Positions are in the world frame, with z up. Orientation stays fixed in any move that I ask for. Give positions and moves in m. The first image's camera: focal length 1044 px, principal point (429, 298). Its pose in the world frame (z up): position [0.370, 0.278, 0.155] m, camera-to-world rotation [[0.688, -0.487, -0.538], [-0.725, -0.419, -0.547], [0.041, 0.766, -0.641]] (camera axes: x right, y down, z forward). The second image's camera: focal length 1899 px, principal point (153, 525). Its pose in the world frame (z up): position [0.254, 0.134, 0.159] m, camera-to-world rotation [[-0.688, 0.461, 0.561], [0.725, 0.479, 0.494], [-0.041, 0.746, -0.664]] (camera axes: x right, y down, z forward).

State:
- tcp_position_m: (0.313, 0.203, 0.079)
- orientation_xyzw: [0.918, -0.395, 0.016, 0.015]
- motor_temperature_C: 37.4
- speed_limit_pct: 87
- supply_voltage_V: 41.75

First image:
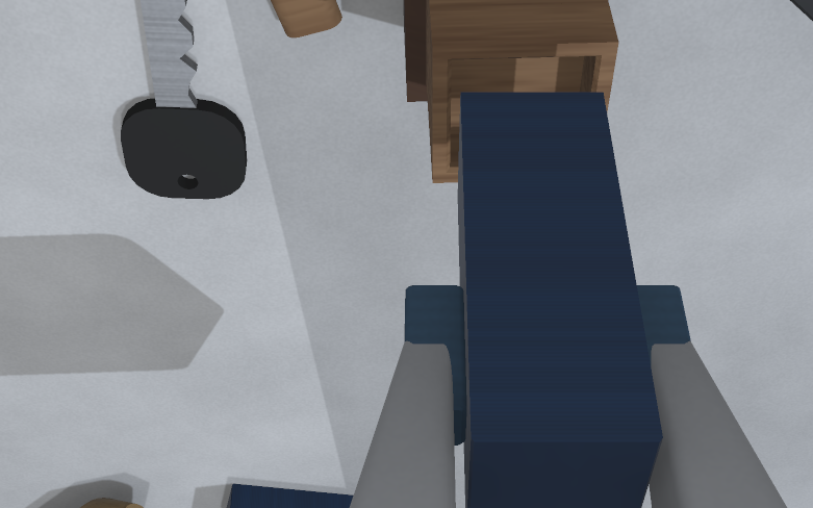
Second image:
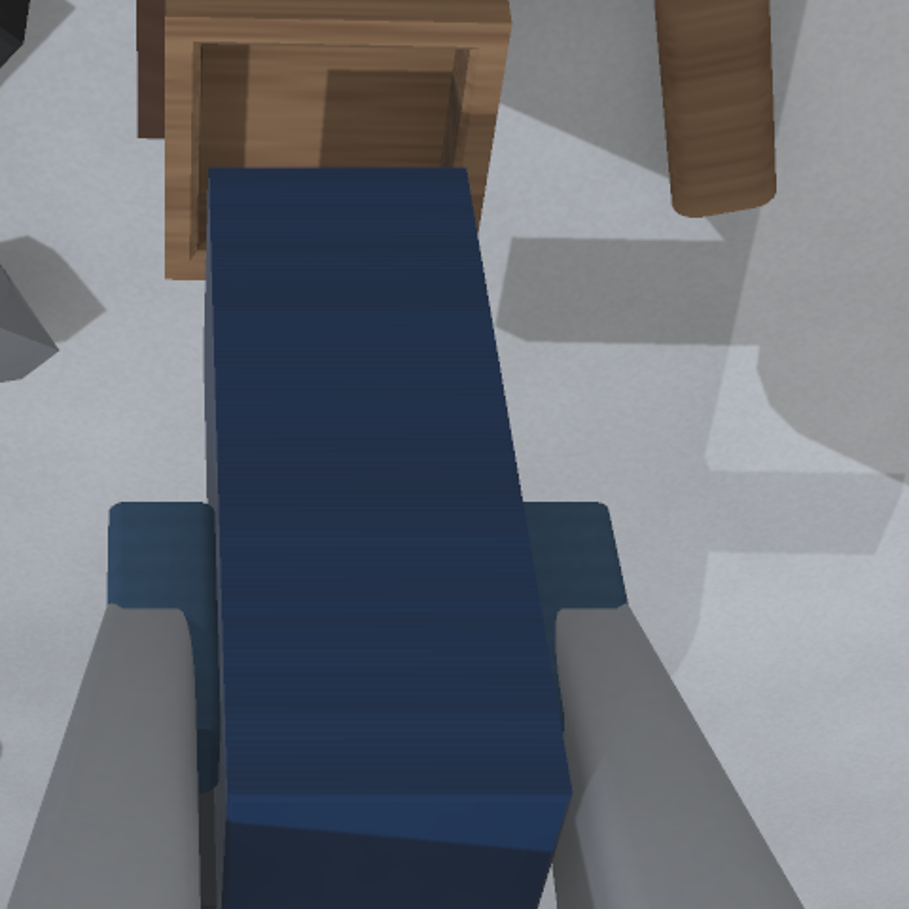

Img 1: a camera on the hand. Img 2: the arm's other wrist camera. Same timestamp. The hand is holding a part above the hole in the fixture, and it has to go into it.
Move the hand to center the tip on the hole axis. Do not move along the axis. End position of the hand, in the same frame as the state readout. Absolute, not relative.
(0.311, 0.201, 0.079)
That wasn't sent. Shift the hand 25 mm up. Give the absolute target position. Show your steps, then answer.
Now at (0.313, 0.203, 0.079)
Move by (0.000, 0.000, 0.025)
x: 0.313 + 0.000 = 0.313
y: 0.203 + 0.000 = 0.203
z: 0.079 + 0.025 = 0.104
So: (0.313, 0.203, 0.104)
